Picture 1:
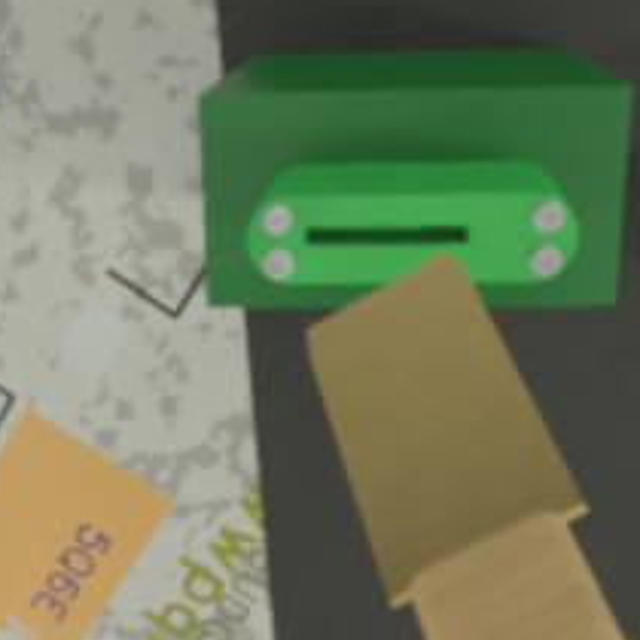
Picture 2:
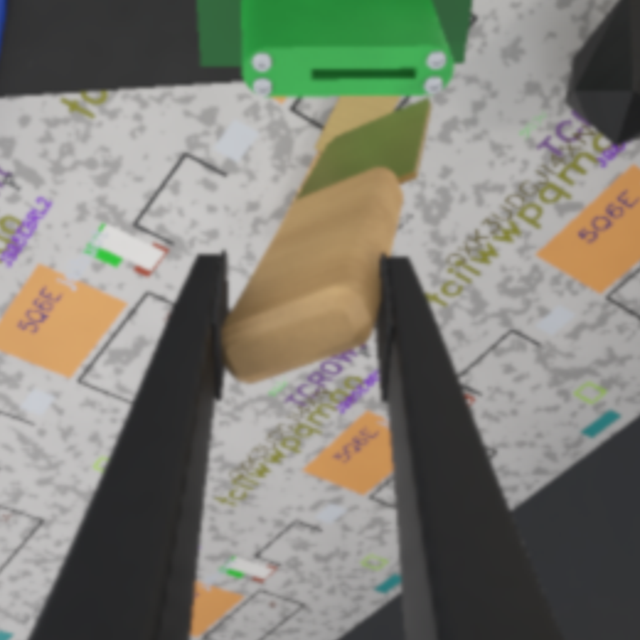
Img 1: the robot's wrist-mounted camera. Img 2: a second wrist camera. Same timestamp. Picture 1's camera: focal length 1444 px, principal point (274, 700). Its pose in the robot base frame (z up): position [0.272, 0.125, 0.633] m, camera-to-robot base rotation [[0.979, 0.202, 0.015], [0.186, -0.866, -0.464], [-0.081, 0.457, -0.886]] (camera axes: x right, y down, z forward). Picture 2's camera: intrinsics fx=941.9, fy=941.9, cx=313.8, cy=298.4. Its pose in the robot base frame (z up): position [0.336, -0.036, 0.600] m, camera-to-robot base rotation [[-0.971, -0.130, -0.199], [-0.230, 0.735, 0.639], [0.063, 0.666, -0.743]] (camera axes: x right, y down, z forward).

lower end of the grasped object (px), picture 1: (377, 291)
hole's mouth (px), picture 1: (387, 235)
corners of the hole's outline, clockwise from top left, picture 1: (304, 227), (470, 225), (469, 244), (305, 245)
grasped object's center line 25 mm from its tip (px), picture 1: (412, 374)
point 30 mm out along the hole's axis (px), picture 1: (384, 268)
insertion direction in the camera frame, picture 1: [0.08, -0.46, 0.89]
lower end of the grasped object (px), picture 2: (381, 118)
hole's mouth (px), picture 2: (364, 73)
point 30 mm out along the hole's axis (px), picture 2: (376, 131)
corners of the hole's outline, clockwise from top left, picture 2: (311, 69), (417, 68), (416, 78), (311, 79)
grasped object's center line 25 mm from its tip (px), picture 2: (371, 143)
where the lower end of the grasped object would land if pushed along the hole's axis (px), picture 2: (369, 61)
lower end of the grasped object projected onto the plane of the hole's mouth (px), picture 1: (380, 257)
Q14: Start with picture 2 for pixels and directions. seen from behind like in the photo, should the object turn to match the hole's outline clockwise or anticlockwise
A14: clockwise
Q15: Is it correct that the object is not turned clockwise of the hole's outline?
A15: Yes
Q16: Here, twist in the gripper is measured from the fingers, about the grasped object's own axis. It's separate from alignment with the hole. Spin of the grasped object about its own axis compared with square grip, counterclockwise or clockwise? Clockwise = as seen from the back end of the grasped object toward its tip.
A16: counterclockwise
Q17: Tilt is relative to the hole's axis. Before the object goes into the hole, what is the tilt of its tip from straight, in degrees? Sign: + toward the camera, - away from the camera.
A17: -20.4°
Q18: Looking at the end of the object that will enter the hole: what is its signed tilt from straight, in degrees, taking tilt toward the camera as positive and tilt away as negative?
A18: -20.4°
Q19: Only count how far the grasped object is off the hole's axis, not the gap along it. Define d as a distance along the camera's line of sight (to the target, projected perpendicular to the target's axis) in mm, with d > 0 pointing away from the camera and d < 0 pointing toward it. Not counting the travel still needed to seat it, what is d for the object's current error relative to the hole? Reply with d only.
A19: -3.4
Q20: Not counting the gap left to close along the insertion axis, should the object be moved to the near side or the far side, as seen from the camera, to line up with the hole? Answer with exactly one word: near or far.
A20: far
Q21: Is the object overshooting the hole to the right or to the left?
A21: right
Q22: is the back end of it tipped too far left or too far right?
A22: left
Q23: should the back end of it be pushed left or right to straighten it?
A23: right
